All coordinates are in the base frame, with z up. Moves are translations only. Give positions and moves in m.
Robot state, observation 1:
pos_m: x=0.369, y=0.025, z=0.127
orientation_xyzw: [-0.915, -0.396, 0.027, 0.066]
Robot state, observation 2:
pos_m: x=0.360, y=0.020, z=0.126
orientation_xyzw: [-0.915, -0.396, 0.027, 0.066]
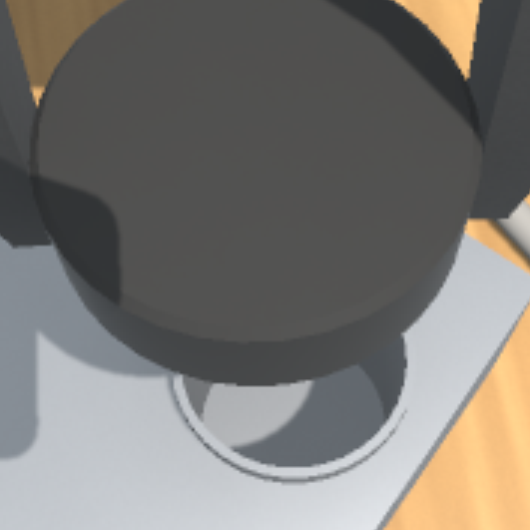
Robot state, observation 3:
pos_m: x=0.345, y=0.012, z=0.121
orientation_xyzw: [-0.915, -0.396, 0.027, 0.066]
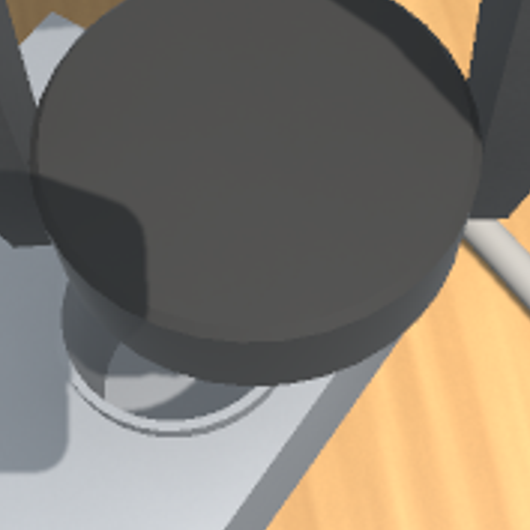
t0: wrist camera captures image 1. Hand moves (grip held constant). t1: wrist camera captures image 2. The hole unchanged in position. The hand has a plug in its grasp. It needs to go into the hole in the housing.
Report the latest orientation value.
[-0.915, -0.396, 0.027, 0.066]
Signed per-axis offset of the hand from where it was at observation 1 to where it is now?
x=-0.024, y=-0.013, z=-0.006
